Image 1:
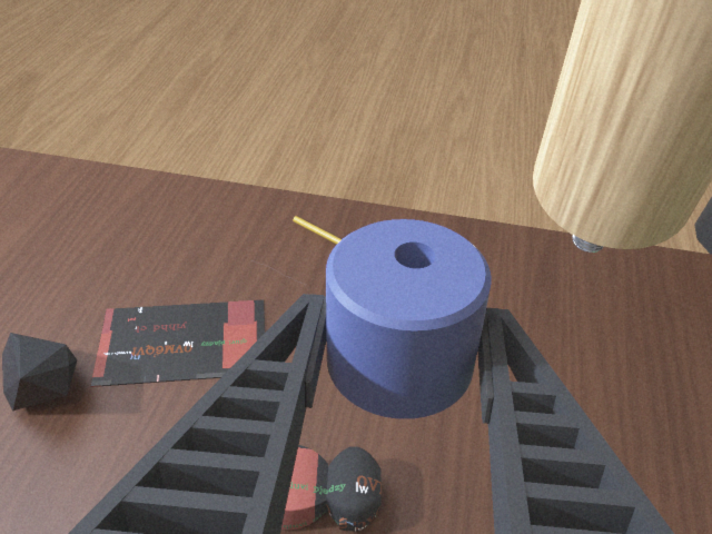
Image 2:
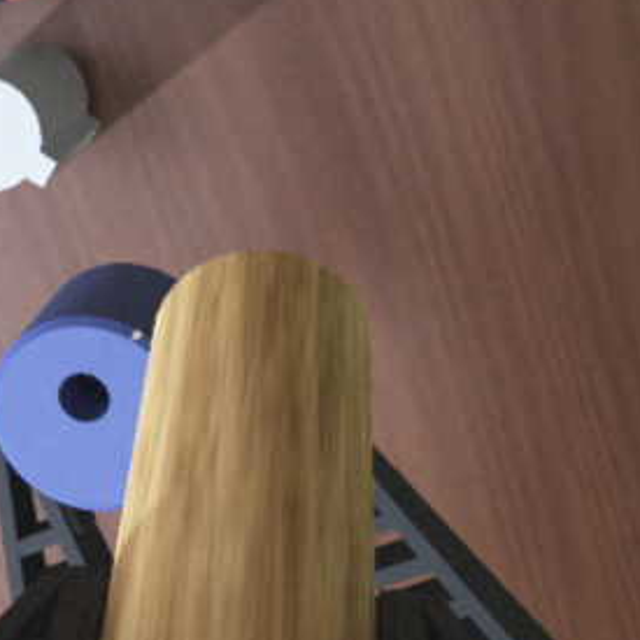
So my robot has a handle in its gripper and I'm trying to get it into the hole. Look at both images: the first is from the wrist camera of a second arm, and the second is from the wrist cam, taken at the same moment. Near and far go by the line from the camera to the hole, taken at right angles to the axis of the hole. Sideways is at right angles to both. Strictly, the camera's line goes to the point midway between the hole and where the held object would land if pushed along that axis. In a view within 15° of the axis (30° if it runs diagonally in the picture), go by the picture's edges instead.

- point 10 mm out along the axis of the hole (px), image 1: [419, 209]
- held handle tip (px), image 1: [588, 239]
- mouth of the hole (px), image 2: [84, 397]
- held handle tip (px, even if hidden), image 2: [266, 276]
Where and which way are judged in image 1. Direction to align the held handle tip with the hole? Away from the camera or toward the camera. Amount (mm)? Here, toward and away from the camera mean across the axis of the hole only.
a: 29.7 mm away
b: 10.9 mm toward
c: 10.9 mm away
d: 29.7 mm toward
b
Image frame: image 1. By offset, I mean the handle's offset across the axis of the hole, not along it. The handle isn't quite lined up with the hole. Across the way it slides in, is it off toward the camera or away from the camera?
away
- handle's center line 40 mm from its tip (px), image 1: [665, 61]
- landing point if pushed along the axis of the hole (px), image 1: [585, 249]
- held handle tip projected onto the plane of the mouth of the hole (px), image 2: [268, 271]
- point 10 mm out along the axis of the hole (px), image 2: [64, 427]
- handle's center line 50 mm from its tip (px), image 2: [245, 542]
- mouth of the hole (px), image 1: [414, 255]
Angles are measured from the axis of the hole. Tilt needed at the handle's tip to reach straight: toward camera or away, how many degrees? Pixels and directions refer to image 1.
Toward, 15°
